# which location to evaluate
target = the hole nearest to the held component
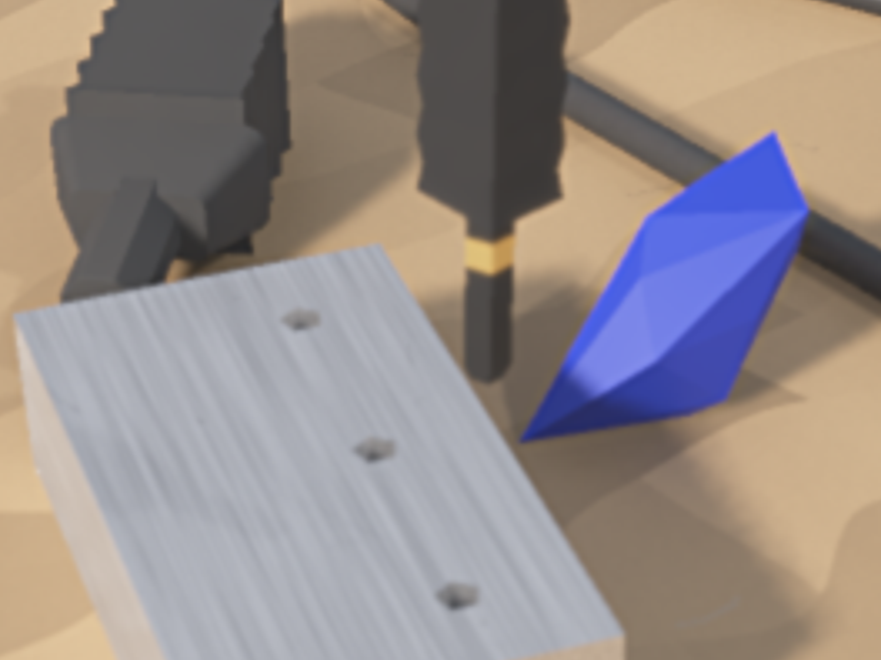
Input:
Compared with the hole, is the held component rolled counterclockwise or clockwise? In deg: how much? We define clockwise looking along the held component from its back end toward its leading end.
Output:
Can't tell exactly from this view: probably between 17° counterclockwise and 46° counterclockwise. A closer look or another angle would help.
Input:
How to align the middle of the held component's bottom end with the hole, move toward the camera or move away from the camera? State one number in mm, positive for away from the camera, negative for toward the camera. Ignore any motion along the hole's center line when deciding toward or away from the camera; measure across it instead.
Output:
1
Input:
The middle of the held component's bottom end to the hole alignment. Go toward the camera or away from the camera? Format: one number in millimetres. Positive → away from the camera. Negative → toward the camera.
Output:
1
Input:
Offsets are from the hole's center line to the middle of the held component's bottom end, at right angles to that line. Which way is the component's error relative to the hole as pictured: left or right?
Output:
Right
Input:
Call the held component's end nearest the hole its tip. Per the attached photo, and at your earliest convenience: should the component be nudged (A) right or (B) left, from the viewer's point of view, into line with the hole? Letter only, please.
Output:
B
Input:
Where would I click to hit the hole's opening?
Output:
(458, 595)
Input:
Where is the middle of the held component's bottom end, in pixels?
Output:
(486, 375)
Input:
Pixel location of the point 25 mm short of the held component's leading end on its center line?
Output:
(492, 43)
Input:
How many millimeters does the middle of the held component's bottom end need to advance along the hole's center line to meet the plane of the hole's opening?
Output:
20 mm
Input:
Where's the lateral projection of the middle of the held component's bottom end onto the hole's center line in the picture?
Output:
(455, 371)
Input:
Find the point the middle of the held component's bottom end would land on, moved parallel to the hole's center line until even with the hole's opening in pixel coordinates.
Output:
(486, 599)
